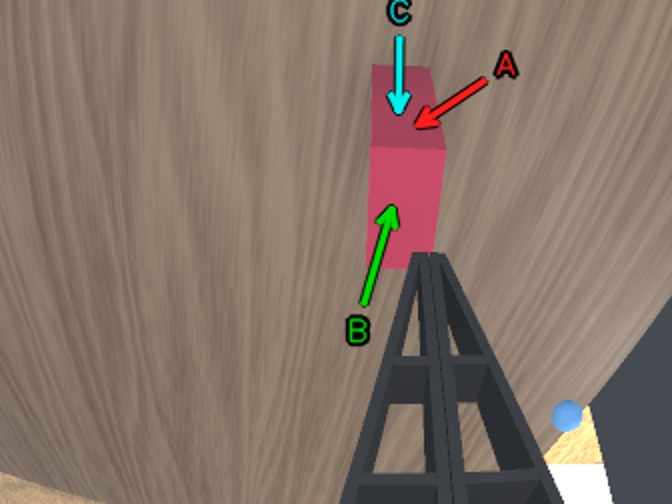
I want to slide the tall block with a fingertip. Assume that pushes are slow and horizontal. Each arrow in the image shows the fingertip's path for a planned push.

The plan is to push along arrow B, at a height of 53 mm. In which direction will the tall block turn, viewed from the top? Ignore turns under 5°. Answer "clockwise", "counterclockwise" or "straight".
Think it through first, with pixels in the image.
The push goes from [364, 303] to [391, 208].
In the image, it goes mostly up.
The center of mass is at [400, 160]. Projected to the push's height, it's at [401, 179].
The push's line passes through the center of mass.
Pushing up, through the center of mass, slides it with almost no turn.
Answer: straight
